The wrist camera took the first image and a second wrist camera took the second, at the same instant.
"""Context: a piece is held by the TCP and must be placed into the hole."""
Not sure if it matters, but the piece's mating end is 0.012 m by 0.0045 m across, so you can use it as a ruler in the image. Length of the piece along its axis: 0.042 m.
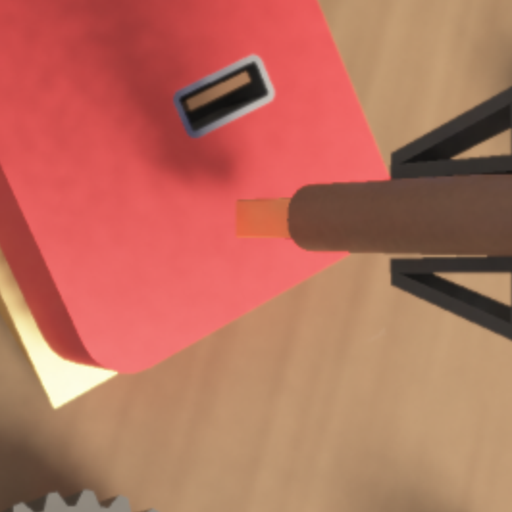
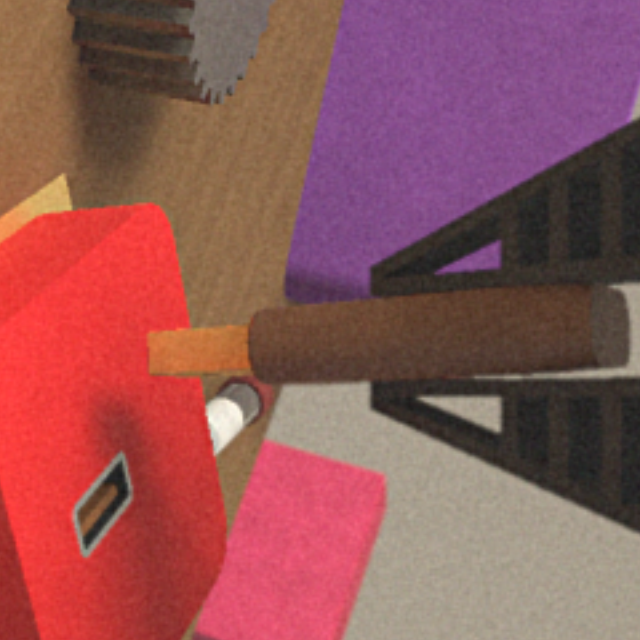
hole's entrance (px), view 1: [224, 96]
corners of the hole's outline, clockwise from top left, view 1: [177, 97], [255, 60], [269, 94], [193, 133]
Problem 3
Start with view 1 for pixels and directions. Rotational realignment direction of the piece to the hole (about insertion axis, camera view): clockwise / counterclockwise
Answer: counterclockwise
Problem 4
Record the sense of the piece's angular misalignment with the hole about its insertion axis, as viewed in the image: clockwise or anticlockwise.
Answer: clockwise
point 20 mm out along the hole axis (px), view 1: [312, 69]
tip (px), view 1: [275, 219]
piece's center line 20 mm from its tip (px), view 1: [394, 217]
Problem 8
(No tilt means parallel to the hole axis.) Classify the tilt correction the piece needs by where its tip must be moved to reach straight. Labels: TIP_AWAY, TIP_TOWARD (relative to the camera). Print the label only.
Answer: TIP_AWAY
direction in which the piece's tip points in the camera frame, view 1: [-0.42, -0.04, 0.90]
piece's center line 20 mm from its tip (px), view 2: [359, 343]
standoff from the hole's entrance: 9 mm
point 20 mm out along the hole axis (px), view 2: [278, 512]
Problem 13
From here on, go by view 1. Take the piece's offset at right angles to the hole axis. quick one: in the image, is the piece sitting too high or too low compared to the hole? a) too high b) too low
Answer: b
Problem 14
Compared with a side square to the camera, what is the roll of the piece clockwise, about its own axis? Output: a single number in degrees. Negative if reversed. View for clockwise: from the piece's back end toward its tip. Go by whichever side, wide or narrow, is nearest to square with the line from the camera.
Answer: +2
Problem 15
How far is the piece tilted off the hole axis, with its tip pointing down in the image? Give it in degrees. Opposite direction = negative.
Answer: -3
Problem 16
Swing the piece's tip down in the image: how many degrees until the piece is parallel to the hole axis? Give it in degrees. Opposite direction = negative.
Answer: +3
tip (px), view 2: [175, 355]
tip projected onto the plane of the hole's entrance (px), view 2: [96, 357]
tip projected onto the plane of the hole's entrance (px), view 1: [236, 222]
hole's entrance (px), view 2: [103, 503]
